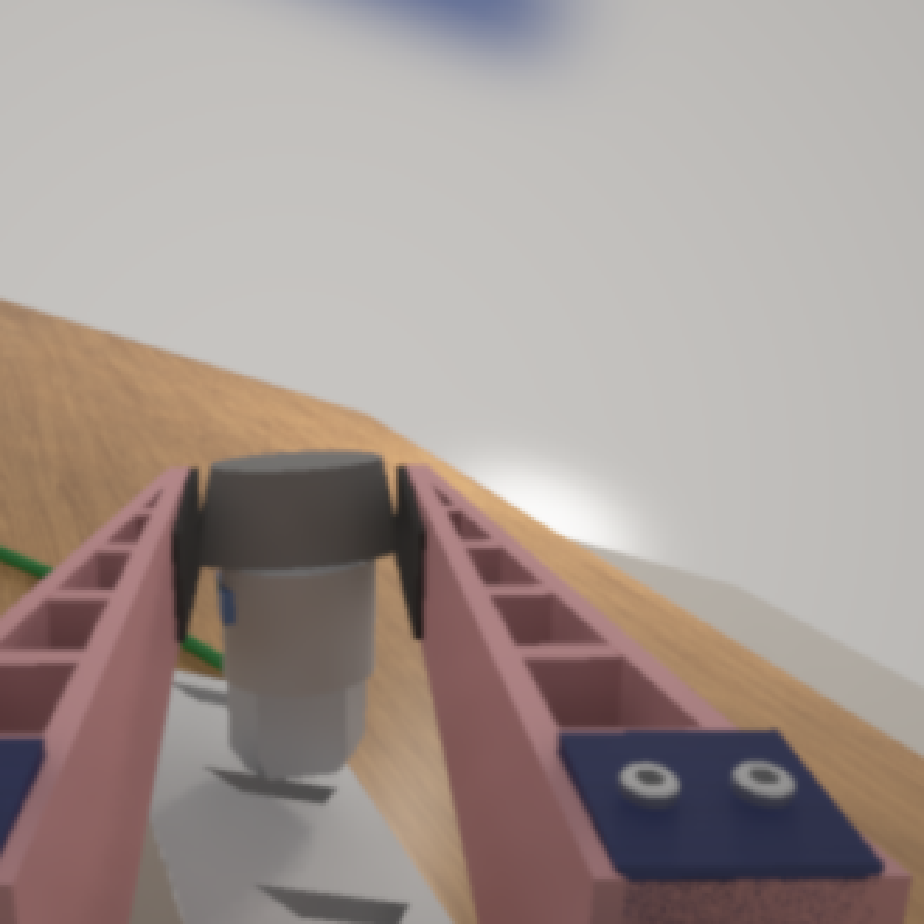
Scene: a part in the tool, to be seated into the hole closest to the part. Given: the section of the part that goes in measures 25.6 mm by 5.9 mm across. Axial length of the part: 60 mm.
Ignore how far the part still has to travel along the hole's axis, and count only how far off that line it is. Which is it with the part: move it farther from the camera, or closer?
Move it closer to the camera, 2.3 mm.

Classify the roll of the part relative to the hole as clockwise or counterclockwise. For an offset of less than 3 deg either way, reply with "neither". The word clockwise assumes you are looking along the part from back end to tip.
clockwise

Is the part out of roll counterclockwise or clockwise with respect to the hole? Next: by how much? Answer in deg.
clockwise, 8 deg
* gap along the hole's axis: 3.9 mm

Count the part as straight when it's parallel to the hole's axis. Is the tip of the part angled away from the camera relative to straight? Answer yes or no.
yes

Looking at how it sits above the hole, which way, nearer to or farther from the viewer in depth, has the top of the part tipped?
Toward the viewer
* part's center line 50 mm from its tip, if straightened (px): [394, 520]
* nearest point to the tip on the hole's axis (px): [284, 769]
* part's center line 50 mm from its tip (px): [297, 516]
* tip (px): [300, 770]

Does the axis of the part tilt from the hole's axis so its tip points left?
no

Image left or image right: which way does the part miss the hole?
Image right

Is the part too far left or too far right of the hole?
right
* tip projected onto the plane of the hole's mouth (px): [293, 788]
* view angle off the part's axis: 56 deg
